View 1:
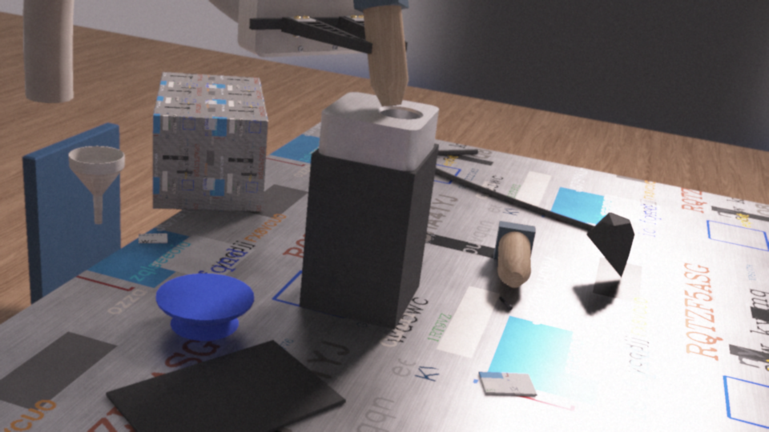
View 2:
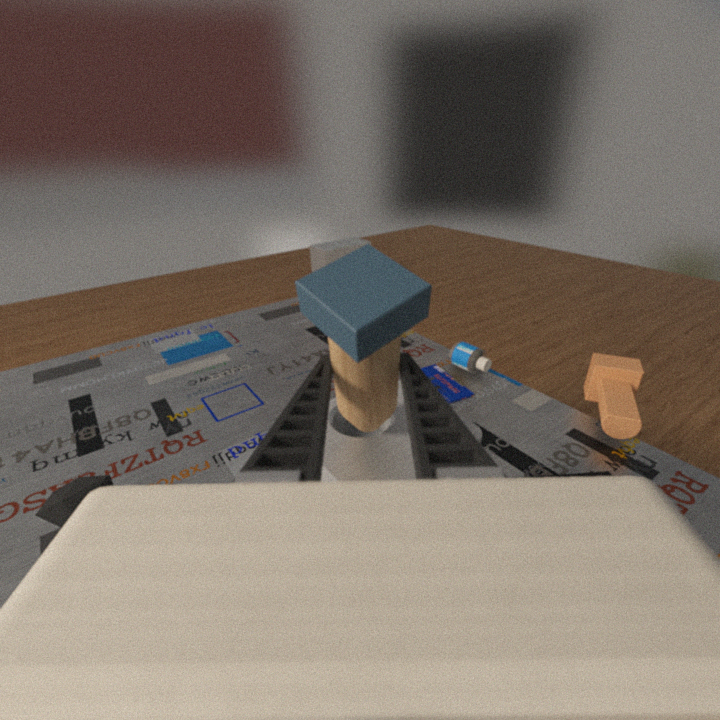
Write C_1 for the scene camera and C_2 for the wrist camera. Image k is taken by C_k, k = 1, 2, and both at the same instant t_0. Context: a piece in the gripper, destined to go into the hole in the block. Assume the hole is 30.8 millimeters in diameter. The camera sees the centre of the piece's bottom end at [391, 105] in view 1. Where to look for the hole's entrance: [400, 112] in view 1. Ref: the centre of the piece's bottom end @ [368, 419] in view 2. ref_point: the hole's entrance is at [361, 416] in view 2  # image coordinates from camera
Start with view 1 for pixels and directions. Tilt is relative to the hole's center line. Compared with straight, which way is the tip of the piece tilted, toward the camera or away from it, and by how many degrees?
Toward the camera, 17°
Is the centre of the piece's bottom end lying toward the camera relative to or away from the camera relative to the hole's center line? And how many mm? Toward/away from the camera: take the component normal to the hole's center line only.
away, 3.7 mm
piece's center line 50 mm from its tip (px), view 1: [384, 38]
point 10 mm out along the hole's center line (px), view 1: [402, 99]
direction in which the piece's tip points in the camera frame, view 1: [0.10, 0.99, 0.09]
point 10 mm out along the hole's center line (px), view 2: [361, 400]
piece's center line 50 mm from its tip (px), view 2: [365, 353]
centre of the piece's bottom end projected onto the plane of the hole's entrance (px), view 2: [368, 424]
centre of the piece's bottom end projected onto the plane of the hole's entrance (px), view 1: [391, 110]
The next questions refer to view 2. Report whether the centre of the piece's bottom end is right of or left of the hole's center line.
right
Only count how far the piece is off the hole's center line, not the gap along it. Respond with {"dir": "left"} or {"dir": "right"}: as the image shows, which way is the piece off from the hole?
{"dir": "right"}
